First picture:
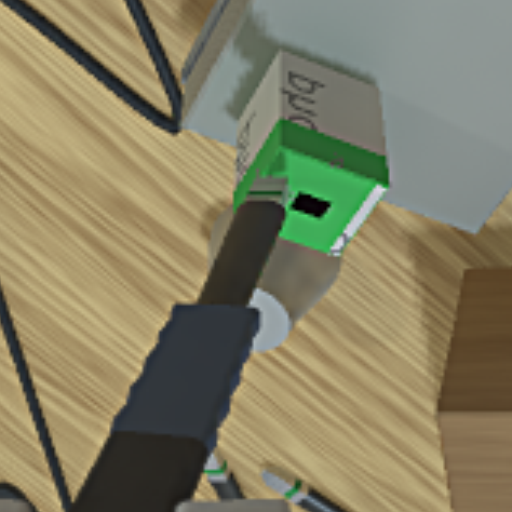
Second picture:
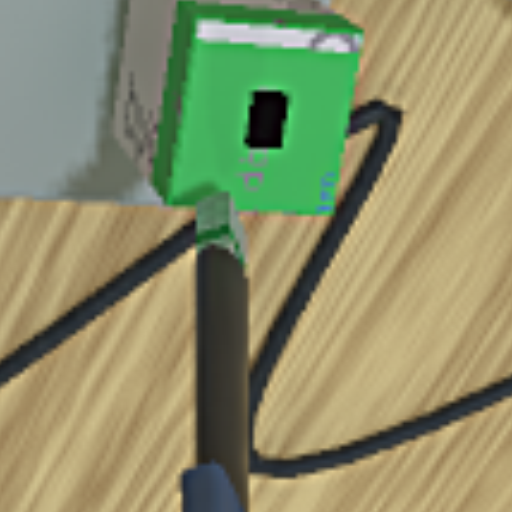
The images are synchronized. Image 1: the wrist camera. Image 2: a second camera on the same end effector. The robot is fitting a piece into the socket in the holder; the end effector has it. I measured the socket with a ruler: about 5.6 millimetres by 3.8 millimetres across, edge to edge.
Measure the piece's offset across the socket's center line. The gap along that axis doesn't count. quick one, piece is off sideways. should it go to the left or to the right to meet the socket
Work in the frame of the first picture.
to the right

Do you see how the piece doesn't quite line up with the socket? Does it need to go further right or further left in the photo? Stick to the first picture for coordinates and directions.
It needs to go further right.
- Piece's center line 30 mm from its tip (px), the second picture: [221, 403]
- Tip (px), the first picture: [275, 179]
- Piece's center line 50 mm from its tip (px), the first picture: [203, 346]
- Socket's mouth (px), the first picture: [310, 205]
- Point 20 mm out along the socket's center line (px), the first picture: [311, 300]

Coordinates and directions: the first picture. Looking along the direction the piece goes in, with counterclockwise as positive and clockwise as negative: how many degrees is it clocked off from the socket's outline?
29°

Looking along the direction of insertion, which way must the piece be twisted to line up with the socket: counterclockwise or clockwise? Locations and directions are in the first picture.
clockwise
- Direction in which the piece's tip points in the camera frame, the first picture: [0.28, -0.24, 0.93]
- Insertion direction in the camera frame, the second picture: [-0.29, -0.33, 0.90]
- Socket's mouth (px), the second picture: [267, 119]

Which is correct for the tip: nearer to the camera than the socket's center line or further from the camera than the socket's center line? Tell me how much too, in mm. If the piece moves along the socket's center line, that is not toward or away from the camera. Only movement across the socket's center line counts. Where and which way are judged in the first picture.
Nearer, 6.9 mm

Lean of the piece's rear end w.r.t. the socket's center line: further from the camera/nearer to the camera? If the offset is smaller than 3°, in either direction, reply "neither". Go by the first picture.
Nearer
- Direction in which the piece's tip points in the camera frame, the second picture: [-0.01, -0.55, 0.83]
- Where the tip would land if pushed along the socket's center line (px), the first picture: [275, 172]
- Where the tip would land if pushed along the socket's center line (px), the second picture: [216, 195]

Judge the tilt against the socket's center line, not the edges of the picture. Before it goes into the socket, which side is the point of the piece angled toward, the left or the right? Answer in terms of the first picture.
It's angled toward the right.
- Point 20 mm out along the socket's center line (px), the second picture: [336, 185]
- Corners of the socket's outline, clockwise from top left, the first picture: [299, 191], [332, 203], [320, 219], [288, 207]
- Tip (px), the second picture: [221, 200]

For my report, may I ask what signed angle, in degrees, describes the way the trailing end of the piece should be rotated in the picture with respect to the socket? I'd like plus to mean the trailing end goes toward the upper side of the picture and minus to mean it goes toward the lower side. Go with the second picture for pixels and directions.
+14°

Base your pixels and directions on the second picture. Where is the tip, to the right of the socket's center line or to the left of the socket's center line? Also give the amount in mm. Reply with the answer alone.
Left, 5.0 mm

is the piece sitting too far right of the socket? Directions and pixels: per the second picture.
no
